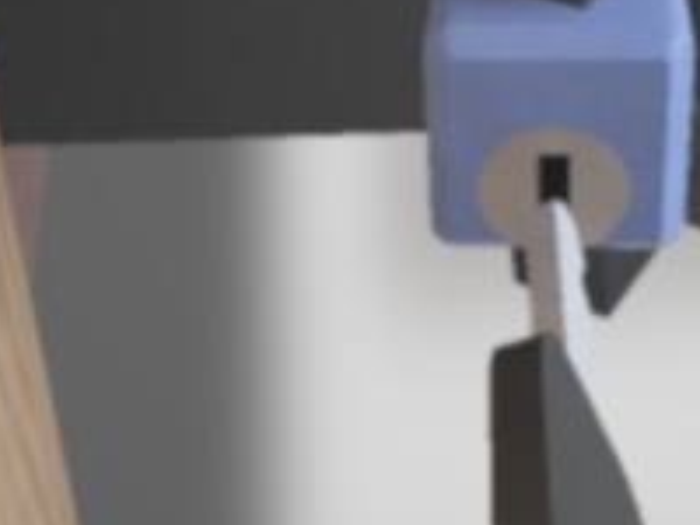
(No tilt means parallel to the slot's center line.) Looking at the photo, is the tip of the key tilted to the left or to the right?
To the left.
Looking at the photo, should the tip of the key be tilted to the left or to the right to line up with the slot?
To the right.
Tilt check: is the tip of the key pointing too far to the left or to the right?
left
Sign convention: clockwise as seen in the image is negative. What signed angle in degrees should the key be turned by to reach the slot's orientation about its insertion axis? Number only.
-20.7
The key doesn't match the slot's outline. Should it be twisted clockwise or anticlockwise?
clockwise
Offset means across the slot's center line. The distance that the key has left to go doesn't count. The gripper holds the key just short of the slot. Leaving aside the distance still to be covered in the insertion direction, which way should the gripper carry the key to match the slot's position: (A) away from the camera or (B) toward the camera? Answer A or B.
A
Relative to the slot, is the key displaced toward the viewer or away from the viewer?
Toward the viewer
